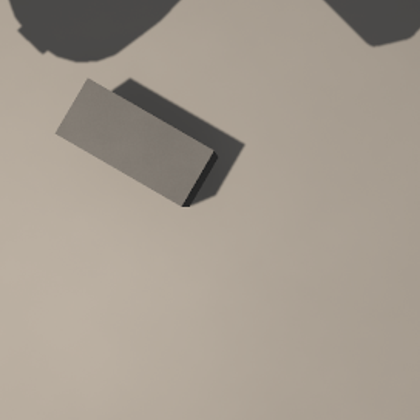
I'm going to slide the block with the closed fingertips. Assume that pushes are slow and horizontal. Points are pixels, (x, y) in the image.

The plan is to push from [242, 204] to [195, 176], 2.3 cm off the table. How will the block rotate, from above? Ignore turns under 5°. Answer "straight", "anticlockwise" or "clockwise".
straight
